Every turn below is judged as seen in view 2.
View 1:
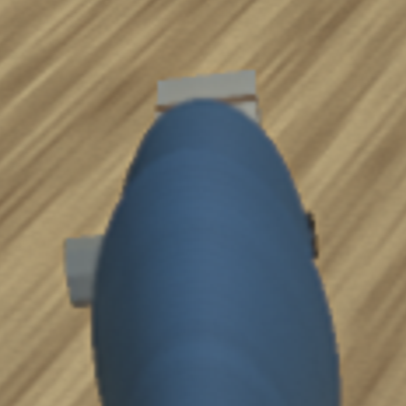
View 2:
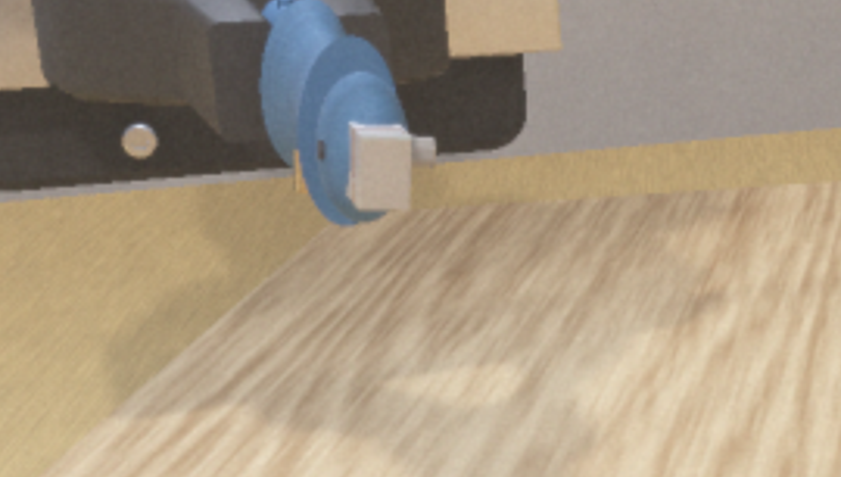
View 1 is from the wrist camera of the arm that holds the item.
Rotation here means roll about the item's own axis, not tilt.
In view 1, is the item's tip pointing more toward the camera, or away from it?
Away
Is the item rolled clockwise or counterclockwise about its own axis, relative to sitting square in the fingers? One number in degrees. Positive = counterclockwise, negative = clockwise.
-7
